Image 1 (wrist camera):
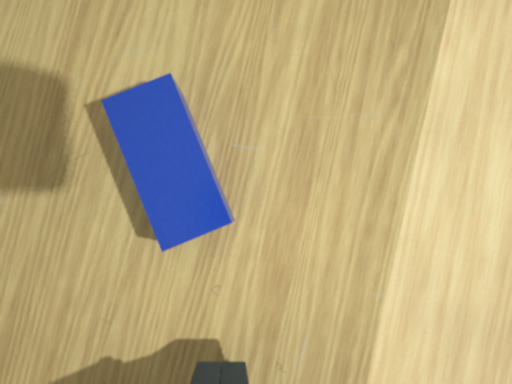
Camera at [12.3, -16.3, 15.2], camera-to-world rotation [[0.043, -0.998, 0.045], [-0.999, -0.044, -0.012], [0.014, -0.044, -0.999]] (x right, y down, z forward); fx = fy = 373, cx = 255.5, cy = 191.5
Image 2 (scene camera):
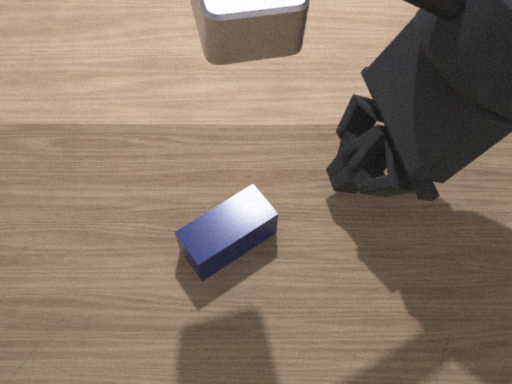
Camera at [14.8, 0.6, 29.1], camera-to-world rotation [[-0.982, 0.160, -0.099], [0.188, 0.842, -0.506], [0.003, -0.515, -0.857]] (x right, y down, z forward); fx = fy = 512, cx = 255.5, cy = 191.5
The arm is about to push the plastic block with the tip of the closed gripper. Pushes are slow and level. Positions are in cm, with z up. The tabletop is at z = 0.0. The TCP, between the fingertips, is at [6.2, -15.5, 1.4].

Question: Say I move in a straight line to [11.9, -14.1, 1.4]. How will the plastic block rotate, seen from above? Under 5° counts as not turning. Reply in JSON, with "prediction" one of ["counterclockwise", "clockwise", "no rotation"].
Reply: {"prediction": "no rotation"}

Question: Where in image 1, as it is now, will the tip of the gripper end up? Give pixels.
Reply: [191, 216]
